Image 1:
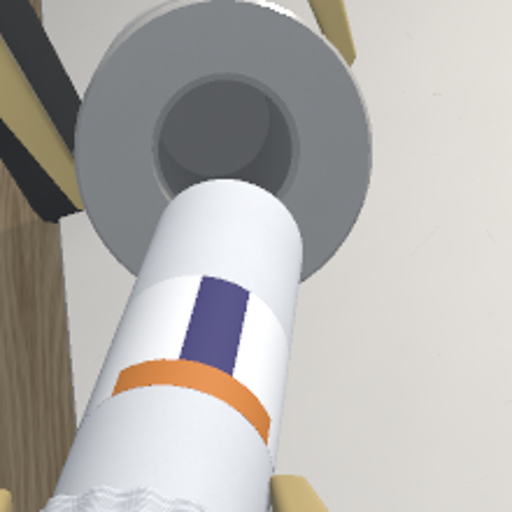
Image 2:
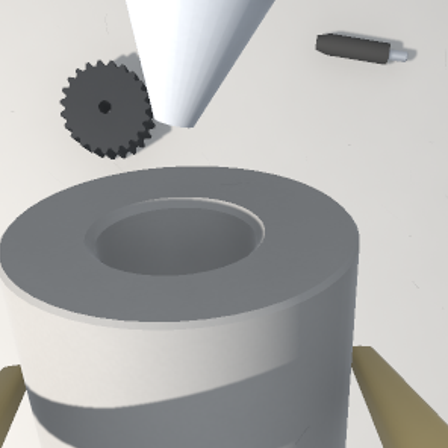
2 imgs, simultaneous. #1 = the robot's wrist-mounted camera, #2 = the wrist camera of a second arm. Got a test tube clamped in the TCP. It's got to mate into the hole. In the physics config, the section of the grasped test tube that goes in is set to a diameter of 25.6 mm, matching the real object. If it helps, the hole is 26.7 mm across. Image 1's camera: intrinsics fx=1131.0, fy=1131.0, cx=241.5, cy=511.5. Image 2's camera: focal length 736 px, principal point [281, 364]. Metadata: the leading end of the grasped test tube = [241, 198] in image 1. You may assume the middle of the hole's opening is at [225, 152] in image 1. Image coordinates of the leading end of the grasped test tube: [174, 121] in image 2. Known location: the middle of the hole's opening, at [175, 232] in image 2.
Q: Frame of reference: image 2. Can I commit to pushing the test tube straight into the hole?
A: No. Swing the test tube's rear end 14° to the left and 6° toward the viewer, pivoting on its leading end. Shift the test tube 1 mm to the left and 6 mm toward the viewer. Then push it straight in.
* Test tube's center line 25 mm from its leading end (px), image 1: [226, 256]
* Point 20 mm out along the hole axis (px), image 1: [231, 169]
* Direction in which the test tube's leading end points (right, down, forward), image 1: [0.10, -0.61, 0.79]
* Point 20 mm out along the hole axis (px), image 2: [164, 108]
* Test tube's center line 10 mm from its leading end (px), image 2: [184, 55]
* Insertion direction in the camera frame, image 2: [0.00, 0.81, 0.58]
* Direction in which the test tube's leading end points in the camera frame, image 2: [-0.23, 0.86, 0.45]
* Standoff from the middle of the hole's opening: 16 mm
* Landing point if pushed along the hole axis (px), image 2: [181, 216]
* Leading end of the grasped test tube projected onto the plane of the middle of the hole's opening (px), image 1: [235, 183]
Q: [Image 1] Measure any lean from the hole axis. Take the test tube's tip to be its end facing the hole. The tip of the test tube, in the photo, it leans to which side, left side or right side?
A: right
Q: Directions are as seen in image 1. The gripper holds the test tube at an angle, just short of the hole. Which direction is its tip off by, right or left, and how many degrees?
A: Right, 9 degrees
